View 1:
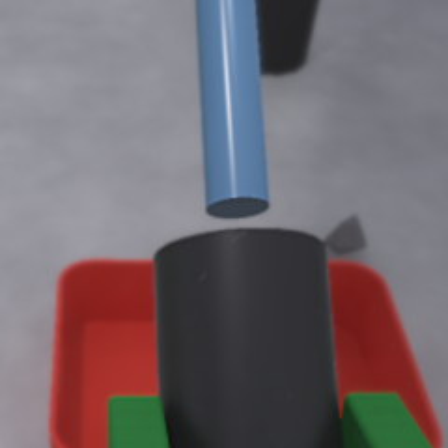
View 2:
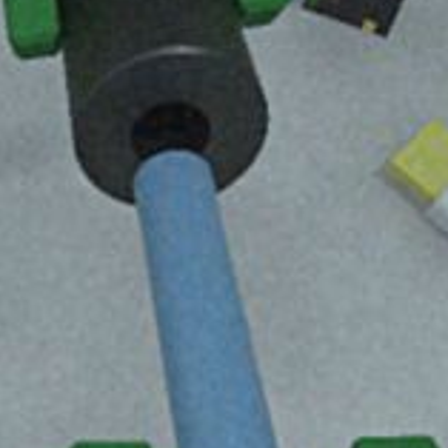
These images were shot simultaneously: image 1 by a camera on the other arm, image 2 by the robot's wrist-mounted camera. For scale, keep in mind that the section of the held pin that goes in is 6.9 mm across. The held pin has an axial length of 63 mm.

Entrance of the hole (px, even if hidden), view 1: (237, 250)
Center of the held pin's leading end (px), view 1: (237, 208)
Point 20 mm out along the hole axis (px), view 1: (227, 77)
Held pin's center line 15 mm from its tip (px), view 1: (229, 84)
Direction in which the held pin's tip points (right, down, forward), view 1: [0.01, 0.97, -0.23]
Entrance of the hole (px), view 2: (170, 135)
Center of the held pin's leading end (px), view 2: (172, 182)
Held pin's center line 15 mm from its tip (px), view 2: (196, 301)
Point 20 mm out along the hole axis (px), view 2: (203, 280)
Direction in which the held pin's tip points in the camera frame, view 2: [0.01, -0.70, 0.71]
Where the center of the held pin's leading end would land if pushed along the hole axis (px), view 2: (165, 148)
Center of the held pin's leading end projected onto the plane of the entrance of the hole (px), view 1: (240, 254)
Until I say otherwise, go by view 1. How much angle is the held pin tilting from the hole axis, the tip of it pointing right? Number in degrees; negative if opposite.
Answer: 0
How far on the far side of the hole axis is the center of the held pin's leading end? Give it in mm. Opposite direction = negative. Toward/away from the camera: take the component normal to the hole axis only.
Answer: 1.5
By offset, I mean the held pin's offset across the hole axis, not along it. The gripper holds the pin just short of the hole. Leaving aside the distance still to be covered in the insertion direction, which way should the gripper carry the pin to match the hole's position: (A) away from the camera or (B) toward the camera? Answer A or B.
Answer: B
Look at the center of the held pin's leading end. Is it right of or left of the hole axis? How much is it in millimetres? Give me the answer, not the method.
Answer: 0.3 mm right
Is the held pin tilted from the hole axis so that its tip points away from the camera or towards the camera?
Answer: Towards
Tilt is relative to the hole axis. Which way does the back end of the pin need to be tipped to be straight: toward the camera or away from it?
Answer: The back end needs to be tipped toward the camera.
